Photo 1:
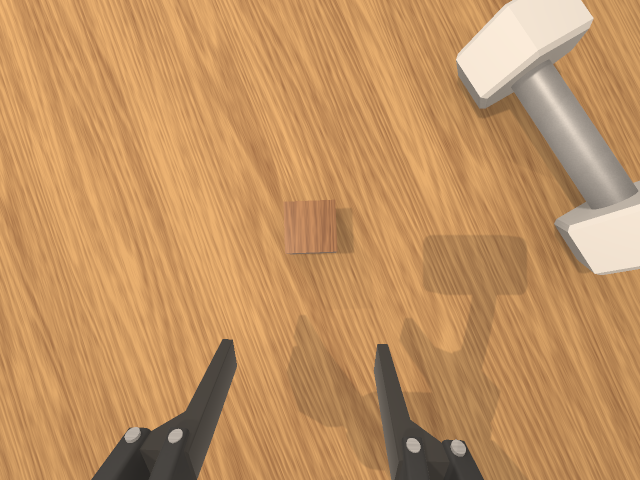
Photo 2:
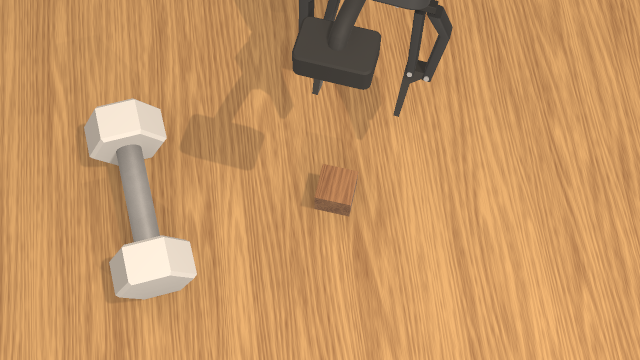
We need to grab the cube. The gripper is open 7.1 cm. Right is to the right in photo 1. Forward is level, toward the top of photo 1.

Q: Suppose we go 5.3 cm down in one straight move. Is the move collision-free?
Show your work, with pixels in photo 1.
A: Path of the gripper's tip: [304, 355] to [310, 330]
Height above the table: 7.5 cm to 2.3 cm
Nothing is in the way.
Answer: Yes.
